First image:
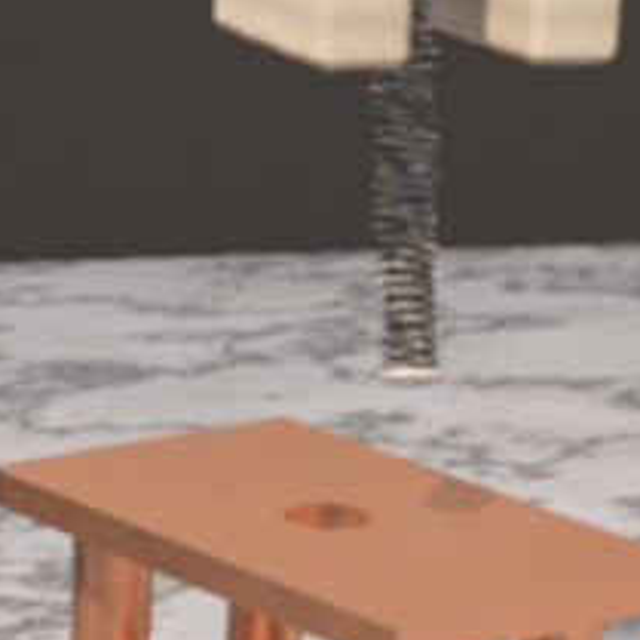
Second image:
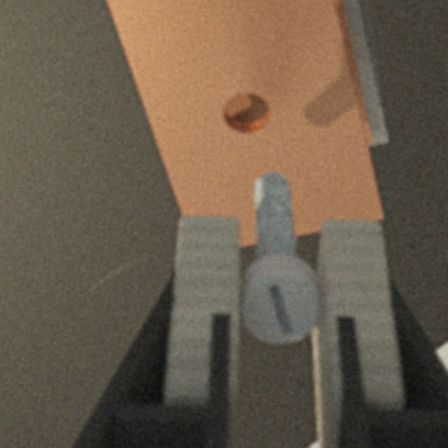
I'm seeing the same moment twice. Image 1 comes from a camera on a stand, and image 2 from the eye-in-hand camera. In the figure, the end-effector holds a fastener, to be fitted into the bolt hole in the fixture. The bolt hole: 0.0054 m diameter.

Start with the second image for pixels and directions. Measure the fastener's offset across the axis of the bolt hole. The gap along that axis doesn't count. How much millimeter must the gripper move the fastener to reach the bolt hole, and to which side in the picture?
2.9 mm to the left
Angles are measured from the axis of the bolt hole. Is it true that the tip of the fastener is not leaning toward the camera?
Yes
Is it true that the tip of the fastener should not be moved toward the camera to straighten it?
No
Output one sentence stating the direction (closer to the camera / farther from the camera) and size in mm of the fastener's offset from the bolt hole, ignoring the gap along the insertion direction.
The fastener is 3.8 mm farther from the camera.
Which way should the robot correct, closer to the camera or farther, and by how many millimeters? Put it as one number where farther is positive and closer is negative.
-3.8 mm
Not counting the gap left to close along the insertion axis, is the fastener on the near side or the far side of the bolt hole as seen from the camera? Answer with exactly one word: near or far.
far
